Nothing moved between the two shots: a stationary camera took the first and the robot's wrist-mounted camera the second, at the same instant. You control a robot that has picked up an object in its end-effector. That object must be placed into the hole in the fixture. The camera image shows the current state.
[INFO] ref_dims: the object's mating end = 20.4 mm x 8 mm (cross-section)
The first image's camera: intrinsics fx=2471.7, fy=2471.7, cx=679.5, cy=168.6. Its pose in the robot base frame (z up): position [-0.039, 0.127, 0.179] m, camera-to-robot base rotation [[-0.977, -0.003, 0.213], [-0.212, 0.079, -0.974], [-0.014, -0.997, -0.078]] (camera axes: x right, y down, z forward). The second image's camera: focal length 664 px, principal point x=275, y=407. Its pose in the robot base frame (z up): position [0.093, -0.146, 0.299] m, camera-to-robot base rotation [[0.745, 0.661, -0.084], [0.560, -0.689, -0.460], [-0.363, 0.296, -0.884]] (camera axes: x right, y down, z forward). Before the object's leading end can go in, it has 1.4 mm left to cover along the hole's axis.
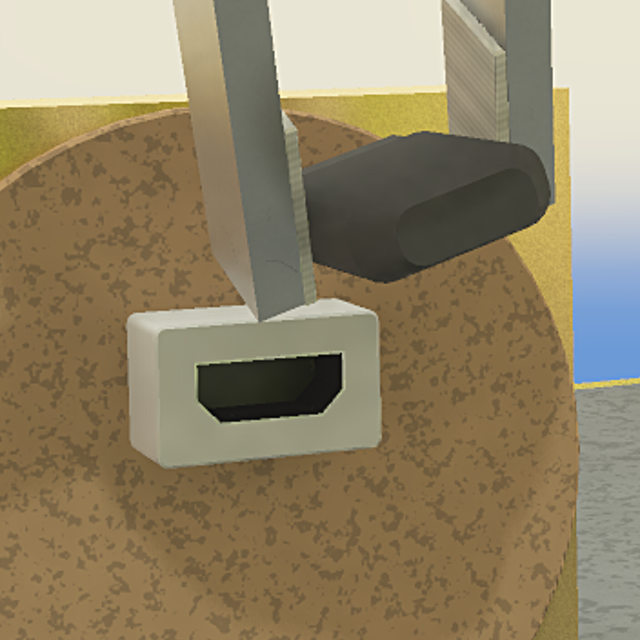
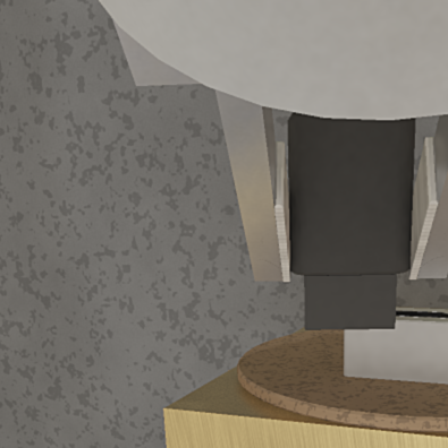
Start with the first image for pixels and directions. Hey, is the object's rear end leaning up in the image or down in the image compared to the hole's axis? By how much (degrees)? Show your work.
Tip at x=335, y=187
50 mm back along its center line: x=467, y=216
If it were straight, that would be at x=467, y=216
The difference has a component of 0.0 px up in the image
At about 8.35 px/mm, that's 0.0 / 8.35 = 0.0 mm
Its rear end leans asin(0.0 / 50) = 0° that way
So: 0 degrees
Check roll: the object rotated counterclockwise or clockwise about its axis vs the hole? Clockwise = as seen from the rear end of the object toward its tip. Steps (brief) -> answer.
Across its tip, its midline runs from x=325, y=159 to x=344, y=214
Matched to the hole, that would run from x=334, y=157 to x=335, y=216
So it's rolled about 18° counterclockwise
So: Counterclockwise
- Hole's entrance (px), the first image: x=271, y=388
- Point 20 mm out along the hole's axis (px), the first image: x=316, y=410
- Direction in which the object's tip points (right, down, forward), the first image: [-0.44, -0.06, 0.90]
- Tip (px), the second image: x=349, y=326
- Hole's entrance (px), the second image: x=411, y=313
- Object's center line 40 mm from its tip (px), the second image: x=350, y=141
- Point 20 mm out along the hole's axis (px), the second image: x=414, y=235
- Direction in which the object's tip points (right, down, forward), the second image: [0.02, 0.95, 0.31]
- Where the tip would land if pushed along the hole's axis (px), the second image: x=349, y=332
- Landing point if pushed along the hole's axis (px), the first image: x=331, y=186
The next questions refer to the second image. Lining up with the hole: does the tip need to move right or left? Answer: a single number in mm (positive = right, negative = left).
15.1
